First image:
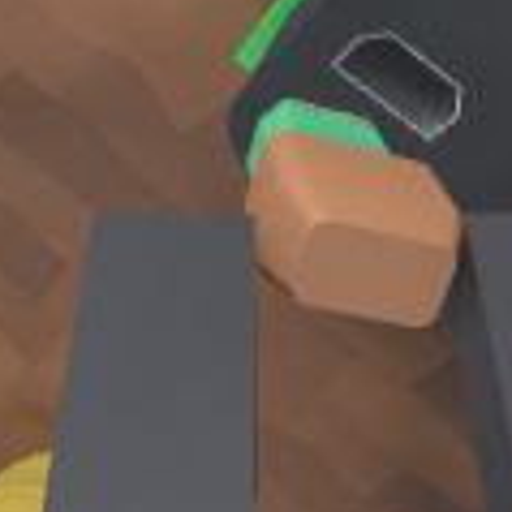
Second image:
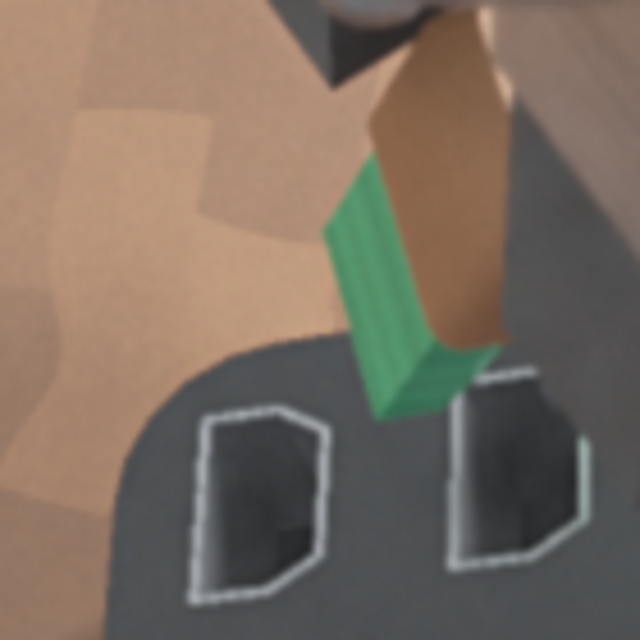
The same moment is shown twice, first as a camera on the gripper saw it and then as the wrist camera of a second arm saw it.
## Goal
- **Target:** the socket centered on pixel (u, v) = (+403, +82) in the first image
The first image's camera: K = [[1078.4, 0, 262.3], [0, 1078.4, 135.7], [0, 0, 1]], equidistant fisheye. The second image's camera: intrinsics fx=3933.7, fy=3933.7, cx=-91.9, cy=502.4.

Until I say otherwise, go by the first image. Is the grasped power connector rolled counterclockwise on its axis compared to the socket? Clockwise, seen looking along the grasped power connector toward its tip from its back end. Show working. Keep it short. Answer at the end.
Across its tip, its midline runs from (257, 126) to (374, 156)
Matched to the socket, that would run from (265, 108) to (365, 172)
So it's rolled about 18° counterclockwise
So: yes
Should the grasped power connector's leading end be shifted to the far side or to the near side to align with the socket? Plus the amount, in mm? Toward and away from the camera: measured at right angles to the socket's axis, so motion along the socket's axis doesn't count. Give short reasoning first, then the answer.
The first image: tip at (316, 141), socket at (403, 82)
The second image: tip at (403, 318), socket at (519, 464)
Let g be the gap along the axis, d the offset away from the first image's camera, and s the offset to the right in the first image
s ≈ -6.0 mm
In the first image it looks 9.8 mm out along the axis: 0.66 g + 0.75 d + 0.03 s = 9.8
In the second image it looks -2.2 mm across the axis (right is positive): -0.99 d - 0.13 s = -2.2
Solving: g = 11.7 mm, d = 3.0 mm
So: near side, 3.0 mm
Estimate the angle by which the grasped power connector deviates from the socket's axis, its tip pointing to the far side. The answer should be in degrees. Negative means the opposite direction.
+31
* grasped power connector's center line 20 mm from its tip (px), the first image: (348, 213)
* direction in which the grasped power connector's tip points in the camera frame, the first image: [-0.10, -0.33, 0.94]
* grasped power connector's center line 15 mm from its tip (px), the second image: (472, 219)
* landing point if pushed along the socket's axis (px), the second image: (455, 412)
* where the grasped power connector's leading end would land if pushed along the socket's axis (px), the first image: (348, 77)
